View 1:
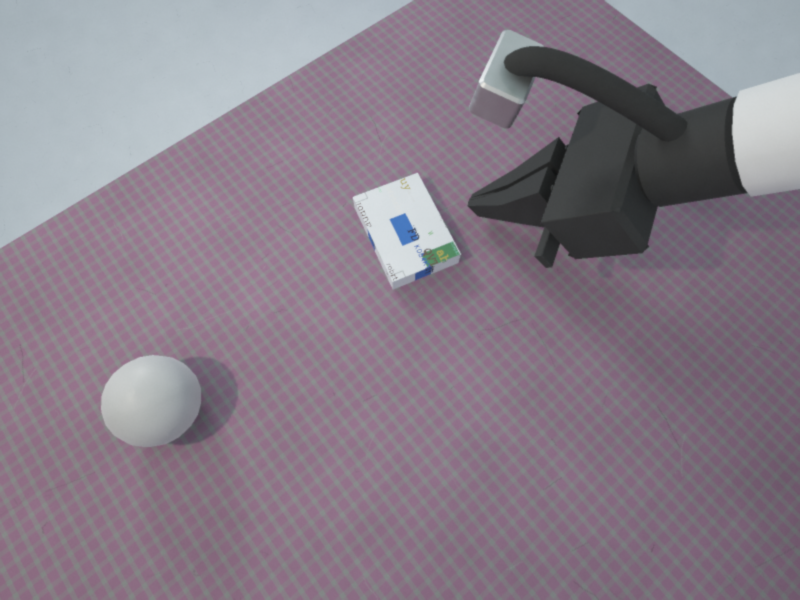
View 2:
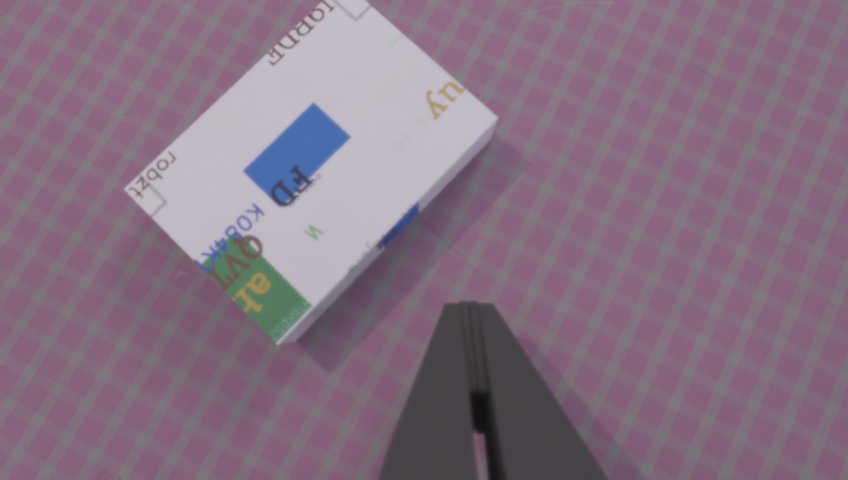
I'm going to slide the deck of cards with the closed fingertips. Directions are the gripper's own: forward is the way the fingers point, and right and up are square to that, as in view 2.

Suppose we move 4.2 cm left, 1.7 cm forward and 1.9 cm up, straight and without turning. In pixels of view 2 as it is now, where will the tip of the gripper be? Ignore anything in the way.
(308, 223)

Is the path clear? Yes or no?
No
